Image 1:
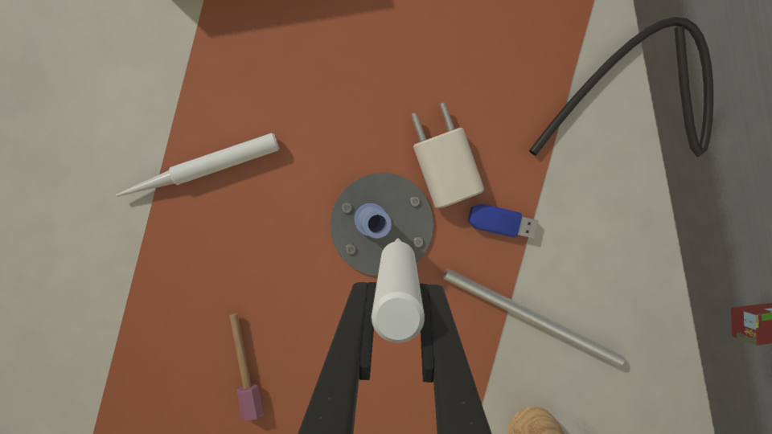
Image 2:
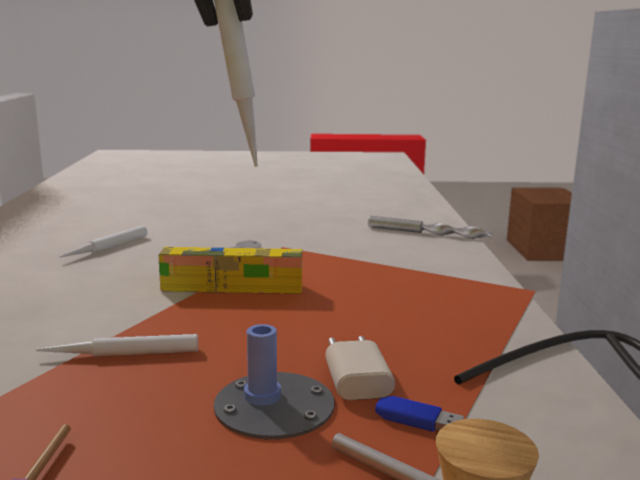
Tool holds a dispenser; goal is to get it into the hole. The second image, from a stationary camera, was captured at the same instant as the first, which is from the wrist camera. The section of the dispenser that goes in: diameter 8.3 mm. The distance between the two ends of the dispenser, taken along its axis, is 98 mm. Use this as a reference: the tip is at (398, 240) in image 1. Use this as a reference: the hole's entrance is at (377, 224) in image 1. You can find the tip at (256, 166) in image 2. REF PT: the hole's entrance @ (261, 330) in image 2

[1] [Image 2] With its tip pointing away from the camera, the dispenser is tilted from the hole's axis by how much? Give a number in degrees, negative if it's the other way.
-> 1
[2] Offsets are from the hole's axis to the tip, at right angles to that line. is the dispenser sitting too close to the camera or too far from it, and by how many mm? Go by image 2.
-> too far from the camera, 1 mm
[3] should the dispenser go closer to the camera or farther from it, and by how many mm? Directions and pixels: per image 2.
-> closer to the camera, 1 mm
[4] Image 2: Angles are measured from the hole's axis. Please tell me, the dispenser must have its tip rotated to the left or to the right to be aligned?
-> To the left.
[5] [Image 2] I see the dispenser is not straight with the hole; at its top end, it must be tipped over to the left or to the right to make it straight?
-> It must be tipped to the right.
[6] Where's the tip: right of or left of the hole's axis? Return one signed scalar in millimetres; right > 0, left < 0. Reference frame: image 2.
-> -2
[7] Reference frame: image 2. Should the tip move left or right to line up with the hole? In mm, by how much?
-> Right, 2 mm
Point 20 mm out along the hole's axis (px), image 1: (381, 227)
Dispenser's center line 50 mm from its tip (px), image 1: (398, 268)
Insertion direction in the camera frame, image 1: [-0.13, -0.07, 0.99]
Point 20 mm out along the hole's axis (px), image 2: (261, 295)
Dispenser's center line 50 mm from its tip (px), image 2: (237, 63)
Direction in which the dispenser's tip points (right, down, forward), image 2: [0.15, 0.94, 0.31]
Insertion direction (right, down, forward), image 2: [-0.01, 0.96, 0.29]
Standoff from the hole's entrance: 88 mm
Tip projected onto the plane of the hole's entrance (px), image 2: (258, 329)
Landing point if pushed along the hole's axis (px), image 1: (373, 223)
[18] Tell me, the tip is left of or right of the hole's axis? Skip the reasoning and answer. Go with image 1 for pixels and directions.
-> Left
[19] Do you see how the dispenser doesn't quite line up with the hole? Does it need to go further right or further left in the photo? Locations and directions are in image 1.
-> It needs to go further right.
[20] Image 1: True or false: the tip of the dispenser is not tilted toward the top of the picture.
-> False
